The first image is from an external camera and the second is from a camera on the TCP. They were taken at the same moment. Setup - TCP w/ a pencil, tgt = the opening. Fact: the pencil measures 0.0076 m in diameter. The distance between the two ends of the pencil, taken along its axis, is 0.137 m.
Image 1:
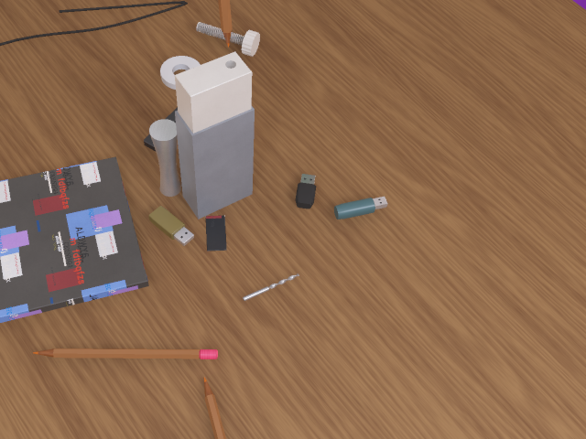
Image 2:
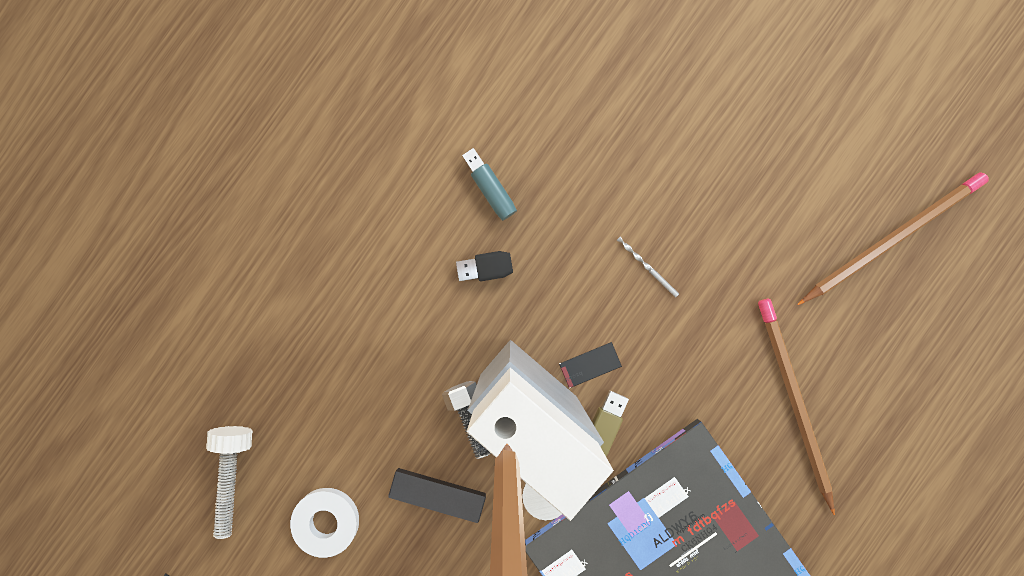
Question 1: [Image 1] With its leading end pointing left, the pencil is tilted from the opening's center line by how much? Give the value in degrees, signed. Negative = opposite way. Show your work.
Leading end at (228, 46)
30 mm back along its center line: (225, 13)
If it were straight, that would be at (228, 13)
The difference has a component of 2.9 px left
At about 1.49 px/mm, that's 2.9 / 1.49 = 1.9 mm
Its tail end leans asin(1.9 / 30) = 4° that way, so its leading end points right
Answer: -4
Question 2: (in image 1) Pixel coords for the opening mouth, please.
(230, 64)
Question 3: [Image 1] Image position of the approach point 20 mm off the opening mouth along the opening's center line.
(230, 43)
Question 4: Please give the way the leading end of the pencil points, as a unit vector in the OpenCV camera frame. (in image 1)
[0.01, 0.57, 0.82]
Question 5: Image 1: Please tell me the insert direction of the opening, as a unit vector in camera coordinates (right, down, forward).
[-0.06, 0.57, 0.82]
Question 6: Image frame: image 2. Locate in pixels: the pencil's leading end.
(507, 444)
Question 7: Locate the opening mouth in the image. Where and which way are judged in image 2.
(505, 427)
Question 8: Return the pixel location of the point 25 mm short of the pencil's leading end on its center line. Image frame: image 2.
(507, 472)
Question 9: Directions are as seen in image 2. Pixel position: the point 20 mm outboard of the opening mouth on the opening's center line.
(504, 442)
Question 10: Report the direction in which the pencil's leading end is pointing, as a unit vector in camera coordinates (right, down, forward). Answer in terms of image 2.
[-0.01, -0.06, 1.00]
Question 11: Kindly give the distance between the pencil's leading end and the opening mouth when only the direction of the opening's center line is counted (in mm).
17.4
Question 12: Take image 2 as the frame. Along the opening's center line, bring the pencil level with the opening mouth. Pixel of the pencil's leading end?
(507, 431)
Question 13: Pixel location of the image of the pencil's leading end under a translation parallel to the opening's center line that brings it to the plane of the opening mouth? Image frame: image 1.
(228, 64)
